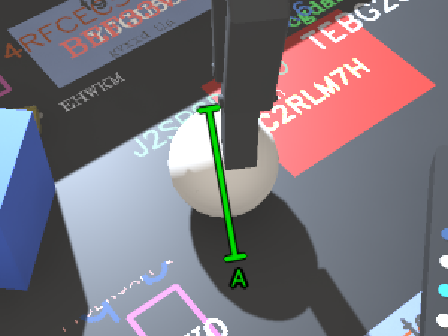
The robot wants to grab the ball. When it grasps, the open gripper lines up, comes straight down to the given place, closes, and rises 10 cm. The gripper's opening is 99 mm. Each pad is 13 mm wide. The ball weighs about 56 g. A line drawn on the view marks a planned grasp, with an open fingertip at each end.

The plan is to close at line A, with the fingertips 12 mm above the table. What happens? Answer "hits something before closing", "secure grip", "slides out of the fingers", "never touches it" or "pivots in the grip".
secure grip
